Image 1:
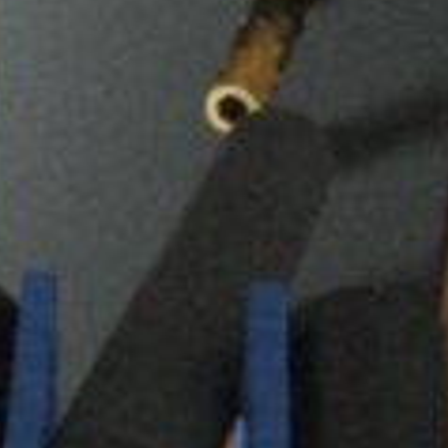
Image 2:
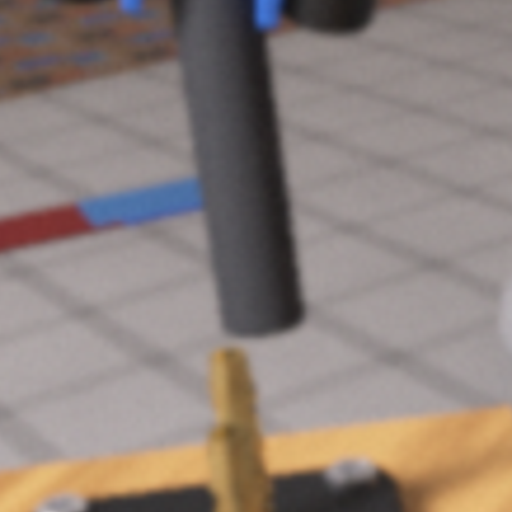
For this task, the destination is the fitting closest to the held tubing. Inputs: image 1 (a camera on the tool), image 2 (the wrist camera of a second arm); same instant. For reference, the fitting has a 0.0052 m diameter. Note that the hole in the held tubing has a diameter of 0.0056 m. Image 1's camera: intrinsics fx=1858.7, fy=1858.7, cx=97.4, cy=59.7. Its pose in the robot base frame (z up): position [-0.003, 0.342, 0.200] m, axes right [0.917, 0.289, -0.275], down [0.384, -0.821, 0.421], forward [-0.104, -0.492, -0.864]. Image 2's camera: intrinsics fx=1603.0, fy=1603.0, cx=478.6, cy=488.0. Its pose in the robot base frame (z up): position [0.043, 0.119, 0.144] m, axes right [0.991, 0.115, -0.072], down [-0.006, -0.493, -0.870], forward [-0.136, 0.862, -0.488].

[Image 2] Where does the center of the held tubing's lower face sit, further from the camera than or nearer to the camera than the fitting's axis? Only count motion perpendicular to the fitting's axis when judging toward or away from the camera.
Nearer
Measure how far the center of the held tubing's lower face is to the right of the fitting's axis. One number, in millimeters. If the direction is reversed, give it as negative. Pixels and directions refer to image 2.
4.4
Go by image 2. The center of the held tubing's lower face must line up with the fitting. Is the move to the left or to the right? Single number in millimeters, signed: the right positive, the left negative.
-4.4
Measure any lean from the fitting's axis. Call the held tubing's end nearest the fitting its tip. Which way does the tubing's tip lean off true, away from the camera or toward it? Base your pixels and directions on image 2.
Toward
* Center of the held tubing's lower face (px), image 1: (278, 160)
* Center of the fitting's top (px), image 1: (232, 109)
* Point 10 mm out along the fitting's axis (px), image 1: (202, 170)
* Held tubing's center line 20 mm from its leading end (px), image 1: (221, 276)
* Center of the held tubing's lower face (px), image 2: (264, 325)
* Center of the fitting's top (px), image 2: (227, 354)
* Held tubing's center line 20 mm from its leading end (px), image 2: (236, 135)
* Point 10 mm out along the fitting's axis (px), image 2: (212, 266)
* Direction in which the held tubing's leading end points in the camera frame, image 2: [0.09, 0.91, 0.40]
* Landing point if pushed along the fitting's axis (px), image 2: (269, 355)
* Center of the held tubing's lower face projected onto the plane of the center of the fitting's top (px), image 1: (286, 139)
